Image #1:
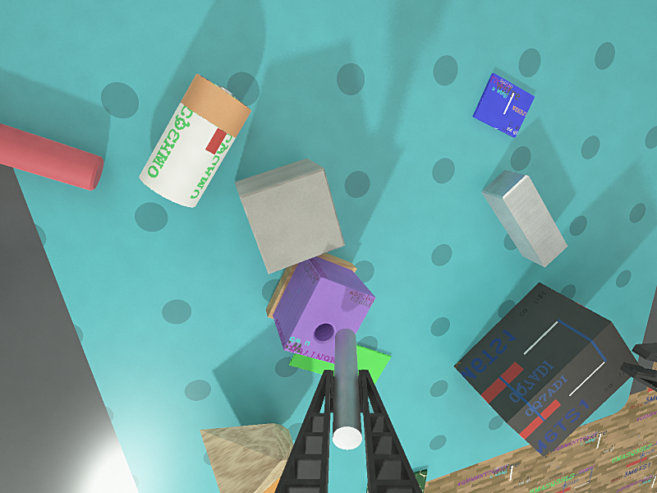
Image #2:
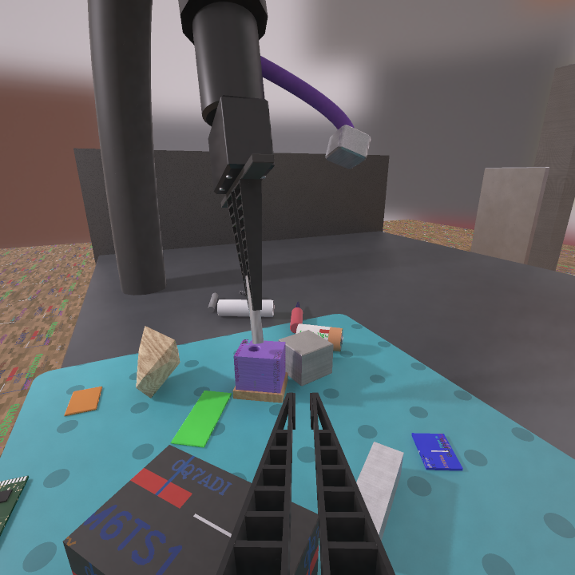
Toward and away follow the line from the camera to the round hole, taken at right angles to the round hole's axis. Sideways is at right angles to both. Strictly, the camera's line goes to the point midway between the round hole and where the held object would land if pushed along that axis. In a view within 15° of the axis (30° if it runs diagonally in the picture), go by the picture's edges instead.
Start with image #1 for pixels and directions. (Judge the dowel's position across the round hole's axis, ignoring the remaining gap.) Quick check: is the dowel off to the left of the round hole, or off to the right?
It's off to the right.

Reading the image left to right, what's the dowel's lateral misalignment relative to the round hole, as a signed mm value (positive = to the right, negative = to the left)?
+7.5 mm

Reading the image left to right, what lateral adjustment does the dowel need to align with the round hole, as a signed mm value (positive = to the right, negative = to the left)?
-7.5 mm

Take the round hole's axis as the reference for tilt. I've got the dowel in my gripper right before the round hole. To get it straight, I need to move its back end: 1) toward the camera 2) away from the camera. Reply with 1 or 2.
2

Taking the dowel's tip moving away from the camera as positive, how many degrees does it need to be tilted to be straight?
-8°

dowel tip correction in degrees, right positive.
-16

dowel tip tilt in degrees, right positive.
16

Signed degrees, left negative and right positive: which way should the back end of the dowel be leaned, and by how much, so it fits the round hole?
+16°
